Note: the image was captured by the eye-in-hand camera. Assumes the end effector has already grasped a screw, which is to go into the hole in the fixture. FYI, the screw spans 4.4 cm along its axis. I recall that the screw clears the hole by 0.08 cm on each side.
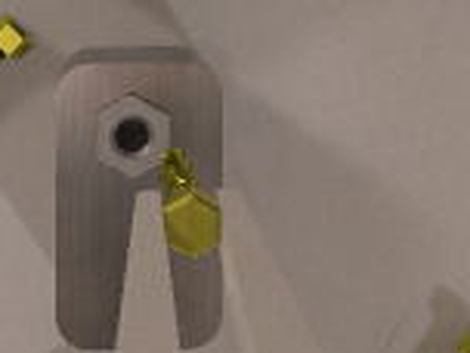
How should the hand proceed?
Shift the screw 8.1 mm left and 2.9 mm up in the image. Then slide it straight in.
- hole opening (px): (132, 136)
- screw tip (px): (173, 161)
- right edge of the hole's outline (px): (149, 136)
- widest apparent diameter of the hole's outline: 35 px
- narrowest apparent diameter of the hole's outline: 34 px
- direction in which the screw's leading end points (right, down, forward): [-0.03, -0.02, 1.00]
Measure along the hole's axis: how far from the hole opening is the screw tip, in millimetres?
Unclear when looking along the axis: roughly 7 to 30 mm. A side view would settle it.
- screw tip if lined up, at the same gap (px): (133, 148)
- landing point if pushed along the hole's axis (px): (169, 150)
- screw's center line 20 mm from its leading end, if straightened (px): (180, 187)
